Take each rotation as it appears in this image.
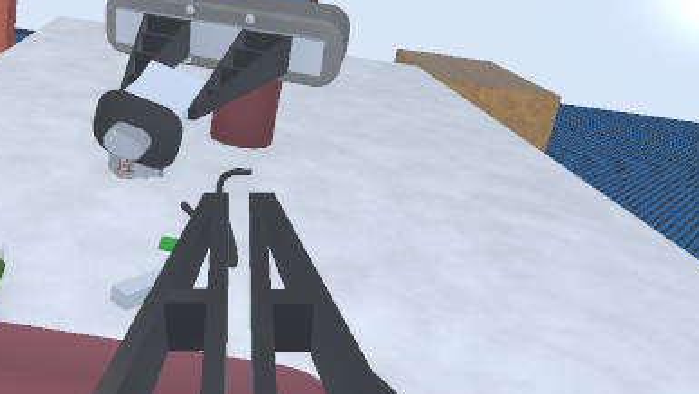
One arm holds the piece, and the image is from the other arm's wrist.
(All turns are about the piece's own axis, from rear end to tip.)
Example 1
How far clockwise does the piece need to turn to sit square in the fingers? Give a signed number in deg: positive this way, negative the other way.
-11
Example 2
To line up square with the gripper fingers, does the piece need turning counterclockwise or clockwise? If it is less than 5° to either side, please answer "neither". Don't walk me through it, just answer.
counterclockwise
